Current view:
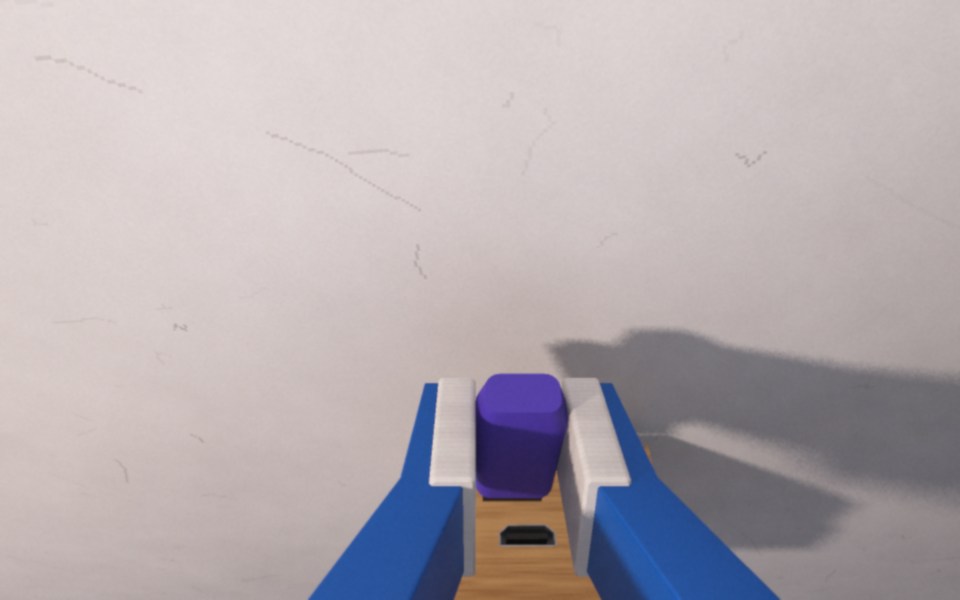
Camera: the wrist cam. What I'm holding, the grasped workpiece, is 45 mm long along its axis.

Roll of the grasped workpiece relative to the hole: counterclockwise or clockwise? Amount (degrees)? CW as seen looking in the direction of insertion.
0°
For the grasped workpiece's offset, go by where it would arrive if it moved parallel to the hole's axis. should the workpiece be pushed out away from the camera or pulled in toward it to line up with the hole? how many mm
pulled in toward the camera, 1.5 mm
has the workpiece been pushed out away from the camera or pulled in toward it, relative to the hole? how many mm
pushed out away from the camera, 1.5 mm
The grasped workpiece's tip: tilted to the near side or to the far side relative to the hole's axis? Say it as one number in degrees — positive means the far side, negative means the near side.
-1
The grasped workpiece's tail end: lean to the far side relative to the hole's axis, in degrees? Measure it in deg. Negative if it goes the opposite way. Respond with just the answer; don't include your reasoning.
1
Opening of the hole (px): [527, 535]
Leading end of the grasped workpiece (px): [511, 492]
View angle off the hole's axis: 18°
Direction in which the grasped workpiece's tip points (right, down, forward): [0.00, 0.67, 0.75]
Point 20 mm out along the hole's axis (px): [531, 507]
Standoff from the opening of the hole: 23.6 mm
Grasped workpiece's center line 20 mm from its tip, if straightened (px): [514, 456]
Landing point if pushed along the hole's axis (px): [508, 526]
